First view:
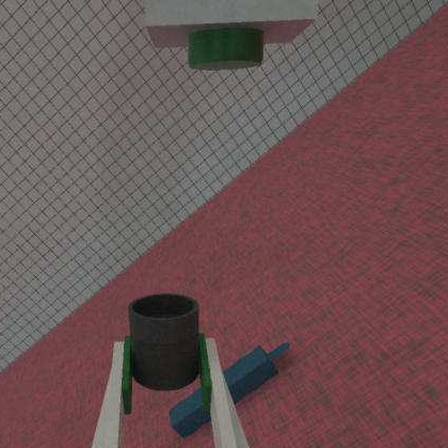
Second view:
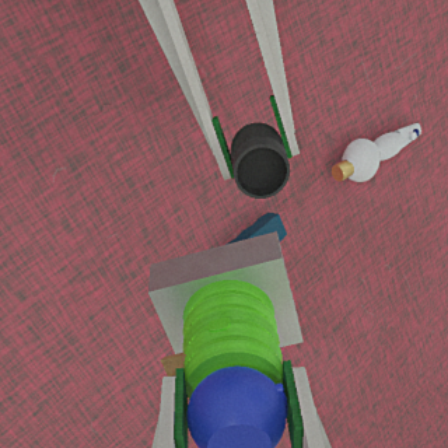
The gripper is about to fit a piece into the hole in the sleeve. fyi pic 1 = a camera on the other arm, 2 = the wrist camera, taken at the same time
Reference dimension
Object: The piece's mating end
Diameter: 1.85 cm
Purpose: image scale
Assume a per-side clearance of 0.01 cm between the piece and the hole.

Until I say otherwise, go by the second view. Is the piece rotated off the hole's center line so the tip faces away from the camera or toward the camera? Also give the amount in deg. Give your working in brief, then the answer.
If it were straight, the piece would be seen about 32° from end-on
It's seen about 34° from end-on
Its back end leans 34 - 32 = 2° away from the camera, so its tip points toward the camera
Answer: toward, 2°

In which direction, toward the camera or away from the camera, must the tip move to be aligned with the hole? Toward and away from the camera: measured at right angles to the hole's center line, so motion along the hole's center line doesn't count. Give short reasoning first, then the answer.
The second view: tip at (225, 277), hole at (261, 172)
The first view: tip at (224, 65), hole at (163, 305)
Let g be the gap along the axis, d the offset away from the second view's camera, and s the offset to the right in the second view
s ≈ -16.9 mm
In the second view it looks 26.9 mm out along the axis: 0.4 g + 0.91 d + 0.08 s = 26.9
In the first view it looks 58.9 mm out along the axis: 0.93 g + 0.37 d + 0.07 s = 58.9
Solving: g = 63.3 mm, d = 3.2 mm
Answer: toward

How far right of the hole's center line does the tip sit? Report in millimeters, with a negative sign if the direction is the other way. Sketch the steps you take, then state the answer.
Tip at (225, 277), hole at (261, 172)
Gap along the axis ≈ 63.3 mm
Pushed straight in, it lands at (218, 188)
Its miss has a component of 45.1 px left
Scale that way ≈ 2.66 px/mm
Offset = 45.1 / 2.66 = 17.0 mm
Answer: -17.0
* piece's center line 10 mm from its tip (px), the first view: (225, 19)
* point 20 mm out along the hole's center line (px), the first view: (161, 240)
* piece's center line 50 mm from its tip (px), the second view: (235, 394)
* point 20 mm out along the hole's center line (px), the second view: (266, 195)
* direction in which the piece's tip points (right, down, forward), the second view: [-0.06, -0.67, 0.74]
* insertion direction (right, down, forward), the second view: [-0.06, -0.64, 0.77]
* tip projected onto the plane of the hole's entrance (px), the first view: (220, 303)

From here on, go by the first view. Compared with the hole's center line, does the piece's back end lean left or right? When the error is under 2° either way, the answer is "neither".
neither

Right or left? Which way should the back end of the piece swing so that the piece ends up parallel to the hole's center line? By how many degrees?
0°
